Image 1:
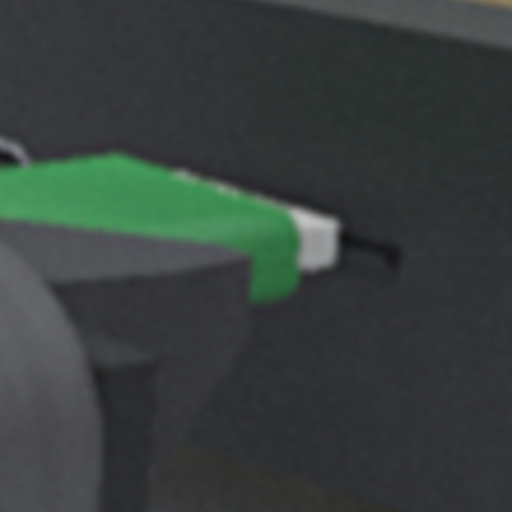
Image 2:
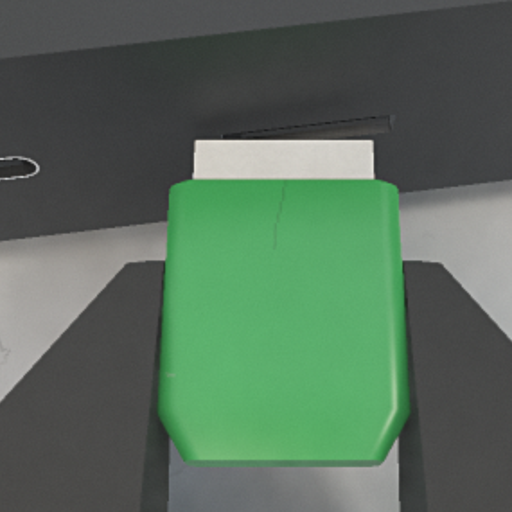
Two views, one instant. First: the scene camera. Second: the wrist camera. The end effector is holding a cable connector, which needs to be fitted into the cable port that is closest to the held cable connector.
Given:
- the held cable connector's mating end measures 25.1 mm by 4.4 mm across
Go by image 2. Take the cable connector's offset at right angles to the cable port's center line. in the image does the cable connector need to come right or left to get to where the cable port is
right
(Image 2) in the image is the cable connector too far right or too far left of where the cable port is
too far left
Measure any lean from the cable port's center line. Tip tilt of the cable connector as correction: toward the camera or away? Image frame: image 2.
As correction, the tip should be tilted 3° toward the camera.
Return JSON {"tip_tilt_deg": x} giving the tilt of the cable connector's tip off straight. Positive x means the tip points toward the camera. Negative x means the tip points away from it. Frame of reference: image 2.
{"tip_tilt_deg": -3}
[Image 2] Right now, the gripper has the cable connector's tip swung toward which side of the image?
Right
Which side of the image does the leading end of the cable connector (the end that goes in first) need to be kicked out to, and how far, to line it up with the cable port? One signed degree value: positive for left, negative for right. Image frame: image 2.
7°
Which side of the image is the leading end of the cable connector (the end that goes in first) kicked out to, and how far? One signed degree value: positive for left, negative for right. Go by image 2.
-7°
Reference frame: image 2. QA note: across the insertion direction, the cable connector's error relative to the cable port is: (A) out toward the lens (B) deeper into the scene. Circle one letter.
A
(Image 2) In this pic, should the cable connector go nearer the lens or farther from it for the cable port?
Farther
